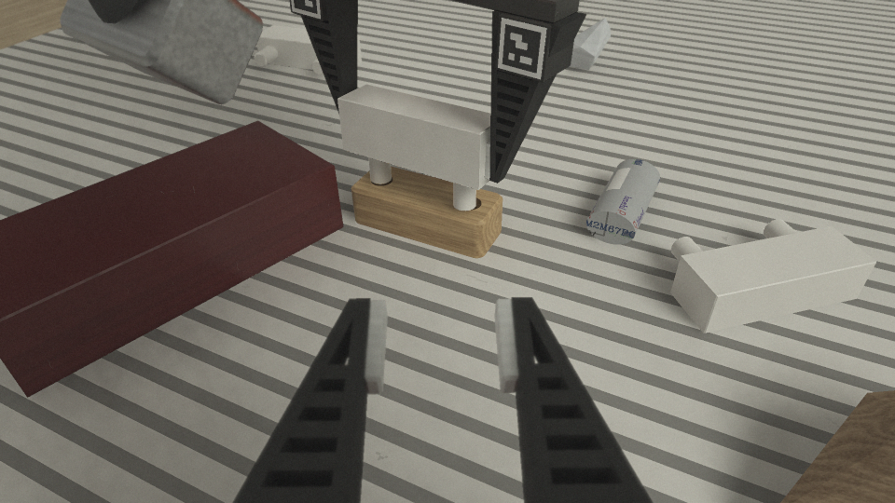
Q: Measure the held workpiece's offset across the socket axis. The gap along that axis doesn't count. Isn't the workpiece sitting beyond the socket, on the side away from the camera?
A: No
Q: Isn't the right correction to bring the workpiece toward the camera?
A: No
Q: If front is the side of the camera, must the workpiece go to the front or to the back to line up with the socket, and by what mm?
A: To the back, 2 mm.
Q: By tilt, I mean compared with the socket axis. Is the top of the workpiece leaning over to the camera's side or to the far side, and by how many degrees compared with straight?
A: To the far side, 4 degrees.
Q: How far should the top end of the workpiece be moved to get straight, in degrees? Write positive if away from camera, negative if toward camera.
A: -4°
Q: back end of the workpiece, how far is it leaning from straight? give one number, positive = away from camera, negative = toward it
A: +4°
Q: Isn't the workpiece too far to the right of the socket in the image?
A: No
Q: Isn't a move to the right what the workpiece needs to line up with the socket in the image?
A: Yes
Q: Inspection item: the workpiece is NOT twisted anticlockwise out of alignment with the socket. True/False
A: True
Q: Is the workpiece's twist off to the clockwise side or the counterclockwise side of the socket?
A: clockwise
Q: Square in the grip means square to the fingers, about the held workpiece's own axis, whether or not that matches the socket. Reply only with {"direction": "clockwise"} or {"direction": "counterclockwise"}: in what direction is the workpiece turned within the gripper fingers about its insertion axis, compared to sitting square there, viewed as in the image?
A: {"direction": "counterclockwise"}
